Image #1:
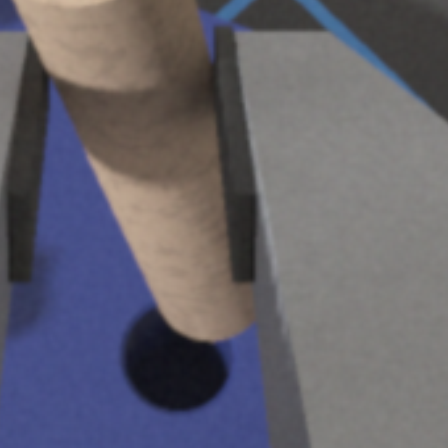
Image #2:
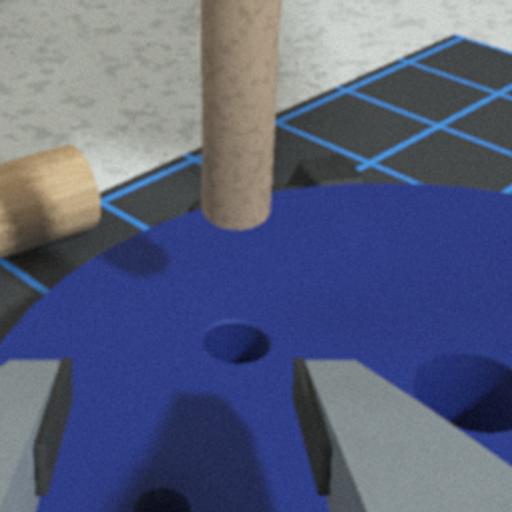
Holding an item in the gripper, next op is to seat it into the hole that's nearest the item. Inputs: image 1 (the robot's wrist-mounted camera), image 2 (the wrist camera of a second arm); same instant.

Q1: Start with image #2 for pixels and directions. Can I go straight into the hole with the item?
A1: No. Swing the item's tail end 8.7° farther from the camera, pivoting on its tip. Move the item 0.13 cm right and 0.21 cm closer to the camera. Then push it straight in.

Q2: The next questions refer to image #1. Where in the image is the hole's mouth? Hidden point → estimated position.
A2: x=178, y=354

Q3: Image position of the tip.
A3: x=212, y=282

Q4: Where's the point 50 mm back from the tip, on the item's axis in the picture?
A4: x=117, y=26

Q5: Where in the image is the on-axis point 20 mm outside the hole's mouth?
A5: x=184, y=300

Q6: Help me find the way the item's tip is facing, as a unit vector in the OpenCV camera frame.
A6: [0.15, 0.50, 0.85]

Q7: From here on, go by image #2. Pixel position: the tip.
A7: x=236, y=207

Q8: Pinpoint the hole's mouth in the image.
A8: x=236, y=340

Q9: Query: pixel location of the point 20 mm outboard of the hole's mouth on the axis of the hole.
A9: x=244, y=227

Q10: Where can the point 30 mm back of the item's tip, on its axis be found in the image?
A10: x=240, y=12

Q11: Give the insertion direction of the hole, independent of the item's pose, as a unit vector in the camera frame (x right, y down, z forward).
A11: [-0.02, 0.83, 0.56]

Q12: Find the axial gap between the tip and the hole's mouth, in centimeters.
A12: 2.19 cm

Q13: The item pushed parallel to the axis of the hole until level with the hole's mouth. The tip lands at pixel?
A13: x=228, y=331

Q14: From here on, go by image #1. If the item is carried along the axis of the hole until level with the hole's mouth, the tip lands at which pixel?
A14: x=202, y=343
